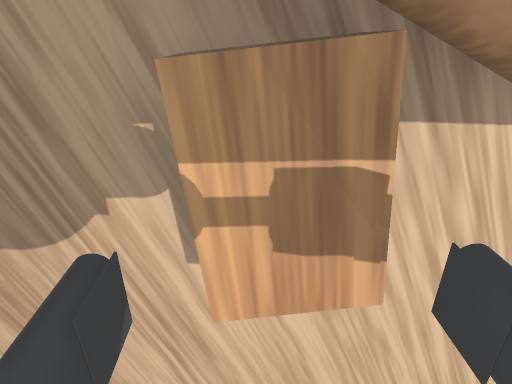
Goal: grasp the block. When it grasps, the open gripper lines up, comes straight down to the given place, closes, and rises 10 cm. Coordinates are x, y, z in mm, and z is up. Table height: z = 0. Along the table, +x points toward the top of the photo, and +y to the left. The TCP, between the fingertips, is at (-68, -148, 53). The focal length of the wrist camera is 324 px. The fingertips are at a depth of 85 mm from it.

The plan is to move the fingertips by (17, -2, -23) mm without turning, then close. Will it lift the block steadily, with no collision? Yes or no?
Yes

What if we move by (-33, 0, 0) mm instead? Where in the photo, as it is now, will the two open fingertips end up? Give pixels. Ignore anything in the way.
(143, 373) and (415, 362)

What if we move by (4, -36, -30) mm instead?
(260, 215) and (498, 210)
